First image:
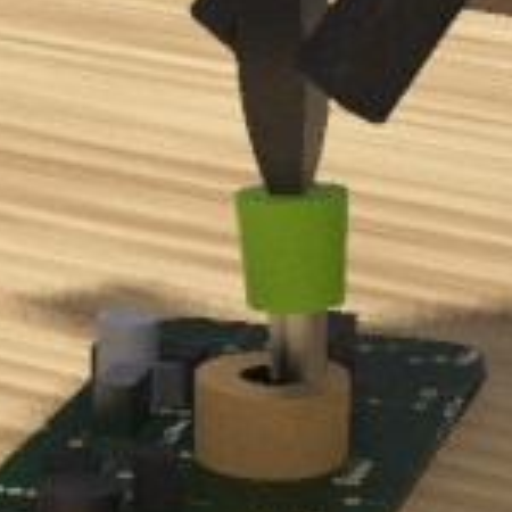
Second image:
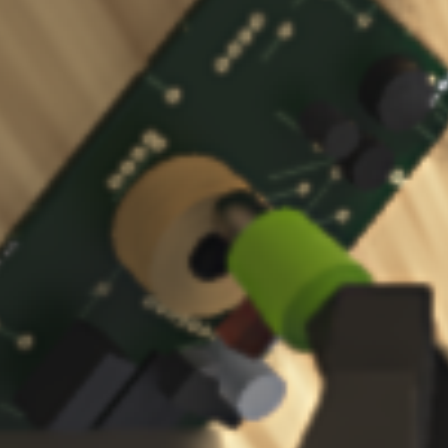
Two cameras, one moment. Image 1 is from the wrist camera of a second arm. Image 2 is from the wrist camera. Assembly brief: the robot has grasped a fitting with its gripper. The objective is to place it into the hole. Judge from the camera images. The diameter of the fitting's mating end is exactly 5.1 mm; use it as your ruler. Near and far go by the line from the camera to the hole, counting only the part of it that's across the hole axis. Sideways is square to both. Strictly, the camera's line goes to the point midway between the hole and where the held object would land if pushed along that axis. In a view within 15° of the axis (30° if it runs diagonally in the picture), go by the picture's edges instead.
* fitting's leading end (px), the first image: [299, 375]
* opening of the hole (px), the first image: [272, 375]
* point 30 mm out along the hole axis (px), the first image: [280, 43]
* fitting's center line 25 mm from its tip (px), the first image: [287, 91]
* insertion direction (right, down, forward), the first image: [-0.02, 0.91, 0.41]
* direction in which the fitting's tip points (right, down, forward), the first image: [0.04, 0.94, 0.33]
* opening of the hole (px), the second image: [216, 255]
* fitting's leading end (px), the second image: [232, 209]
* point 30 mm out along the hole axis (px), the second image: [391, 422]
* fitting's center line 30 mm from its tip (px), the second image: [417, 400]
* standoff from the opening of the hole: 1.8 mm
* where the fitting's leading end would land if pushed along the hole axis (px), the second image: [223, 201]
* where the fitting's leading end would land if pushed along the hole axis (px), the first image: [298, 394]
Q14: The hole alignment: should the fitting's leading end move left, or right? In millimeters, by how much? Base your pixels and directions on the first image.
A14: left, 2.4 mm
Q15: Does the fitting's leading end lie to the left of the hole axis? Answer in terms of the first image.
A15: no
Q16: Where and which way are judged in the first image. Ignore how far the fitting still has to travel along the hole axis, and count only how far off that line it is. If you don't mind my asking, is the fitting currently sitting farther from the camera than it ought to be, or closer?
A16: closer
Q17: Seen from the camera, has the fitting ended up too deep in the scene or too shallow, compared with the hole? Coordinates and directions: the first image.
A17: Too shallow
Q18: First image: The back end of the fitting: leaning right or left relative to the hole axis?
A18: left
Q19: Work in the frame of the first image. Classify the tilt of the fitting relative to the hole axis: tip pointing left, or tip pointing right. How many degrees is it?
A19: right, 4°
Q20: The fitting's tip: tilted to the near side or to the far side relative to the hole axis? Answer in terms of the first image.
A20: near side
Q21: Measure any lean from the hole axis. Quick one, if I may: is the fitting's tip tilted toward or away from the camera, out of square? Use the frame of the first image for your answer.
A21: Toward
